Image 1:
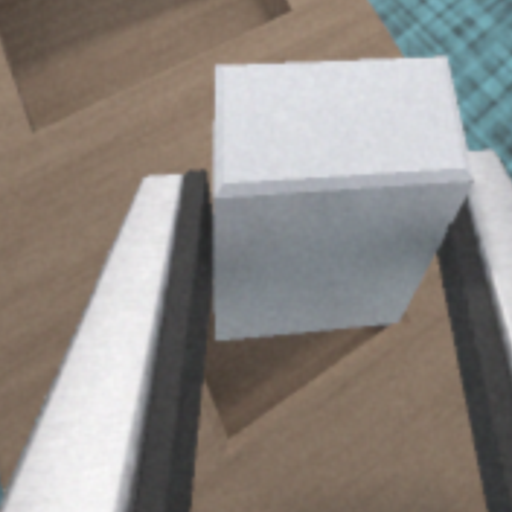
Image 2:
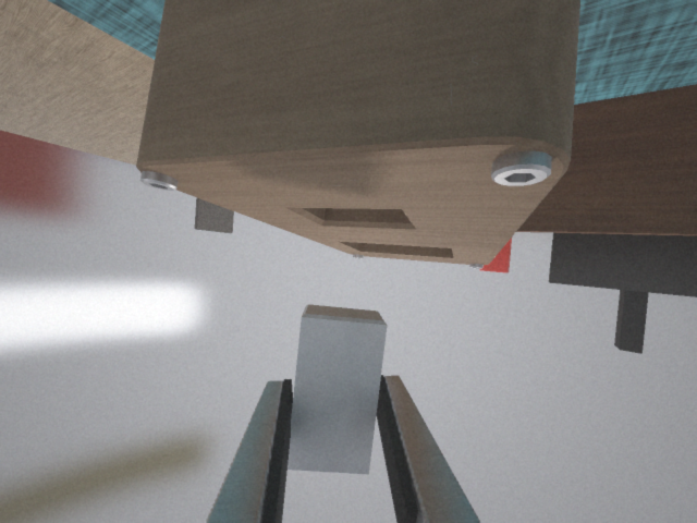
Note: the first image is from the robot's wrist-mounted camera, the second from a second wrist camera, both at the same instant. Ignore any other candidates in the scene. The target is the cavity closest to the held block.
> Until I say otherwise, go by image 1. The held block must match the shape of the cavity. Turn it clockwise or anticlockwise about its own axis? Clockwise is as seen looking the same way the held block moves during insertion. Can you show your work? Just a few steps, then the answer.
Across its tip, its midline runs from (222, 286) to (384, 272)
Matched to the cavity, that would run from (230, 326) to (372, 236)
So it's rolled about 26° clockwise
=> anticlockwise
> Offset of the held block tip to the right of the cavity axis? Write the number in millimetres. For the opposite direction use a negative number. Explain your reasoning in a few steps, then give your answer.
Tip at (304, 279), cavity at (288, 312)
Gap along the axis ≈ 23.2 mm
Pushed straight in, it lands at (287, 310)
Its miss has a component of 1.1 px to the left
Scale that way ≈ 7.39 px/mm
Offset = 1.1 / 7.39 = 0.1 mm
=> -0.1
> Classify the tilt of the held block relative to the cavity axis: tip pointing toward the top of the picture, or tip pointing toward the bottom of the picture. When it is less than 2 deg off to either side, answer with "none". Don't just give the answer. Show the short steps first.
Tip at (304, 279)
30 mm back along its center line: (331, 161)
If it were straight, that would be at (341, 213)
The difference has a component of 53.1 px toward the top of the picture
At about 12.57 px/mm, that's 53.1 / 12.57 = 4.2 mm
Its rear end leans asin(4.2 / 30) = 8° that way, so its tip points toward the bottom of the picture
=> down
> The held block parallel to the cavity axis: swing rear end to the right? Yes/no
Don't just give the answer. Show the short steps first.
Tip at (304, 279)
30 mm back along its center line: (331, 161)
If it were straight, that would be at (341, 213)
The difference has a component of 10.4 px to the left
At about 11.84 px/mm, that's 10.4 / 11.84 = 0.9 mm
Its rear end leans asin(0.9 / 30) = 2° that way, so its tip points to the right
=> yes
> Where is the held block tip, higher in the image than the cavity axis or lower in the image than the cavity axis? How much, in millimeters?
0.3 mm higher
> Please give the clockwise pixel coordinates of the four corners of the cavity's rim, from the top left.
(174, 306), (338, 206), (398, 318), (228, 439)
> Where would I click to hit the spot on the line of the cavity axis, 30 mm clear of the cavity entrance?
(312, 270)
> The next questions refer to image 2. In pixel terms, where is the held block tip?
(344, 312)
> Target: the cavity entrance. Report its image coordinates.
(354, 219)
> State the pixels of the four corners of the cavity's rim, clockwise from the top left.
(293, 209), (398, 211), (411, 228), (323, 224)
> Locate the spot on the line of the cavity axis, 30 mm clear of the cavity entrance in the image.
(340, 340)
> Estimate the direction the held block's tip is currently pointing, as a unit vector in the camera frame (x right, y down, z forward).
[0.11, -0.99, -0.07]
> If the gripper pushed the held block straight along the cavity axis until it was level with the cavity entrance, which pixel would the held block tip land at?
(354, 219)
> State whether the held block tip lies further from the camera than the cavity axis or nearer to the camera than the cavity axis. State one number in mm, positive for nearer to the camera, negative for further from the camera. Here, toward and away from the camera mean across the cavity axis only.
-0.3
